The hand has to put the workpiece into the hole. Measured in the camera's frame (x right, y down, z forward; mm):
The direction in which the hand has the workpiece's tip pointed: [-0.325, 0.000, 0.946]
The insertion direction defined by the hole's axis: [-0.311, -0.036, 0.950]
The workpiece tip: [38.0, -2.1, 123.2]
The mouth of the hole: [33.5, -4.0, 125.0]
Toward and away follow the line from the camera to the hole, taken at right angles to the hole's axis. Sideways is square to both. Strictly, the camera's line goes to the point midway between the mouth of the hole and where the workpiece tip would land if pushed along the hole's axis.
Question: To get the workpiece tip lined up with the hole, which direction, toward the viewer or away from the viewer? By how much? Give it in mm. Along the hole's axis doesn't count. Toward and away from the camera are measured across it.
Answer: 3.8 mm toward
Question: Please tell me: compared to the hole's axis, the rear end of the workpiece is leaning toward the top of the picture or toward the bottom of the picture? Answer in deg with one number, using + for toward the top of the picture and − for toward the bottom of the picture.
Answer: 2
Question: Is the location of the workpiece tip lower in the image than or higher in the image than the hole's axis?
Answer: lower
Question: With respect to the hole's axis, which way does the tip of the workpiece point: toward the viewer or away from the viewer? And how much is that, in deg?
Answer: 1° toward
